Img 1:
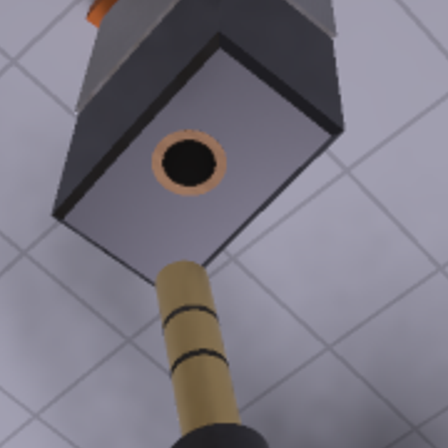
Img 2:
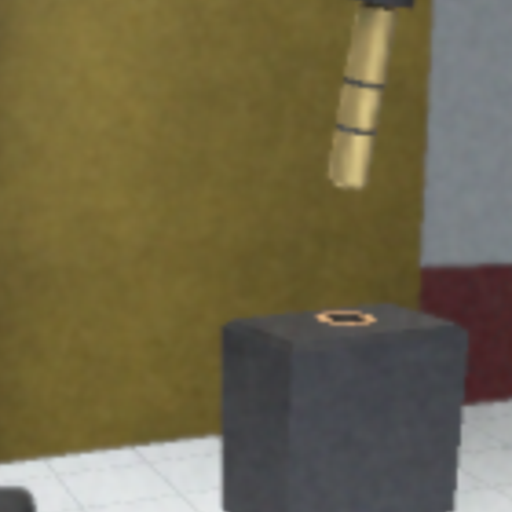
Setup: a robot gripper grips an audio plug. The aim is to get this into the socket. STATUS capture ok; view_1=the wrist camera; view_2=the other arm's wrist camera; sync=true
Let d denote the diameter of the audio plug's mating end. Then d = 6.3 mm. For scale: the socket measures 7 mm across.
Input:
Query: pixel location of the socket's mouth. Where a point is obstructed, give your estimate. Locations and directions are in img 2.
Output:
[346, 318]

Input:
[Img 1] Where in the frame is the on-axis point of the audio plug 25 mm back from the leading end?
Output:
[210, 425]

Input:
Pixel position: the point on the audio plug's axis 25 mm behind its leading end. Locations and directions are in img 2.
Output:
[373, 32]

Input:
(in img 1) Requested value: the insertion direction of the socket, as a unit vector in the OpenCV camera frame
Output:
[-0.01, -0.70, 0.72]

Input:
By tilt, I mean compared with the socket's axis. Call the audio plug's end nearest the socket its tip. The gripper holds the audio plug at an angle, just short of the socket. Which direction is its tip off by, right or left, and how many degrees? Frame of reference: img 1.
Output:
Left, 10 degrees

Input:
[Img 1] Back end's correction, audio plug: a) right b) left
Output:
b

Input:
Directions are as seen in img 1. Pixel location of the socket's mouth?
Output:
[189, 163]

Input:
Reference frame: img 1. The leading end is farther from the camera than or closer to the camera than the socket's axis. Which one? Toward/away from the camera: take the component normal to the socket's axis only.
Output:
Farther

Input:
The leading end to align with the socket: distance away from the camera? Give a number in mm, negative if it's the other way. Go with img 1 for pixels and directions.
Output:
-3

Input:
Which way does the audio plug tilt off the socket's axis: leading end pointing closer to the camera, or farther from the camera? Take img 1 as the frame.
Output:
Closer

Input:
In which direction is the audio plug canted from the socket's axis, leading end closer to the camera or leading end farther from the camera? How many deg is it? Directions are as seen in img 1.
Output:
Closer, 5°

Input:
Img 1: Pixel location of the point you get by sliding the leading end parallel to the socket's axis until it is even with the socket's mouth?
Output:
[189, 185]

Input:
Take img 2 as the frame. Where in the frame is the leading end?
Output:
[346, 184]

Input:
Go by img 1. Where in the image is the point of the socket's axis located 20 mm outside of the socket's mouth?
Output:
[181, 240]

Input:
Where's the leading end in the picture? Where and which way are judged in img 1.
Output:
[180, 277]

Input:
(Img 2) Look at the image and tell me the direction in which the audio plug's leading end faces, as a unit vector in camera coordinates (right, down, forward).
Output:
[-0.16, 0.85, 0.50]

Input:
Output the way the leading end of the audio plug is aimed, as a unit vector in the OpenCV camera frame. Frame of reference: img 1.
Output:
[-0.17, -0.76, 0.62]

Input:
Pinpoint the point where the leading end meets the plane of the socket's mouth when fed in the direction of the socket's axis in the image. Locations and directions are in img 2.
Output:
[340, 322]

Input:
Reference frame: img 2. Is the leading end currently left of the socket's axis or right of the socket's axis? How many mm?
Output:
Left, 1 mm

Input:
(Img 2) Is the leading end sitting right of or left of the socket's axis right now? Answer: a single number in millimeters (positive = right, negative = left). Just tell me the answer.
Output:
-1
